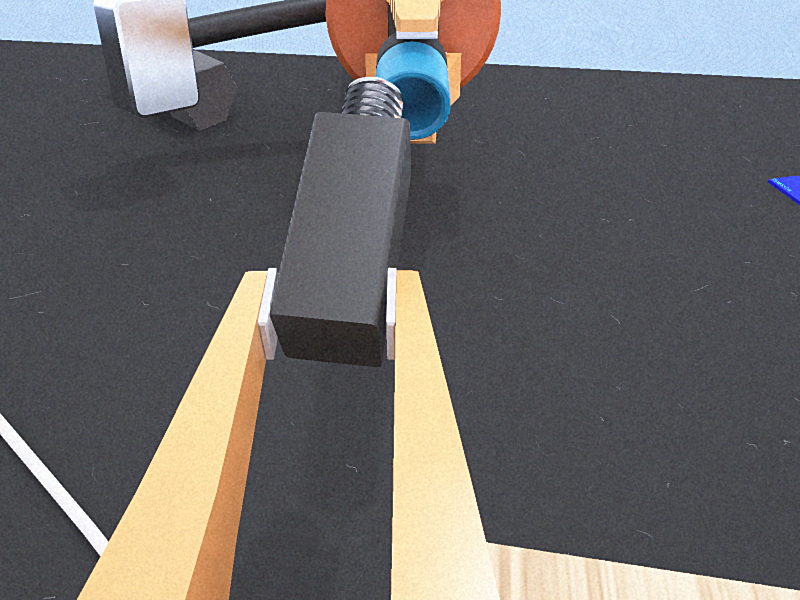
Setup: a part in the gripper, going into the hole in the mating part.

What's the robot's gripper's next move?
Swing the part's rear end 6.5° right and 17.8° closer to the camera, pivoting on its leading end. Shift the part 0.0103 m right and 0.0074 m farther from the camera. Then slide it straight in.
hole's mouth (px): [412, 107]
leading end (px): [374, 97]
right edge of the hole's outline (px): [441, 107]
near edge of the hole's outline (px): [413, 79]
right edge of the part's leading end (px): [401, 100]
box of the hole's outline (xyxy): [382, 79, 441, 132]
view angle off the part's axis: 47.1°
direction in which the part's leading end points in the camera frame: [0.13, -0.88, 0.46]
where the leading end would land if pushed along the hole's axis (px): [375, 81]
